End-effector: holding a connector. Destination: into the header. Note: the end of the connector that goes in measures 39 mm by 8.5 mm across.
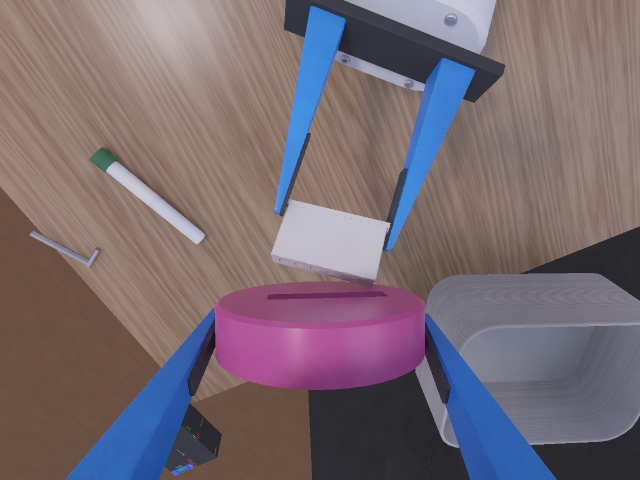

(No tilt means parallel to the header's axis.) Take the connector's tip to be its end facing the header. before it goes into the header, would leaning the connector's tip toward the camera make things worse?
yes
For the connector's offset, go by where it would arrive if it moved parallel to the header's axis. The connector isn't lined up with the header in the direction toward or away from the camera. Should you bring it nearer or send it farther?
Nearer
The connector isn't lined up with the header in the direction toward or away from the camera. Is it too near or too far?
Too far
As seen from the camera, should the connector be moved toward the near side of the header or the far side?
near
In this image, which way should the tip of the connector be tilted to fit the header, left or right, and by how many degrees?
Right, 15.3 degrees
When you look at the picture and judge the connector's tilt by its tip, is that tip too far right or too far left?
The tip is too far left.
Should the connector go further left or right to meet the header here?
right
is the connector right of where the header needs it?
no
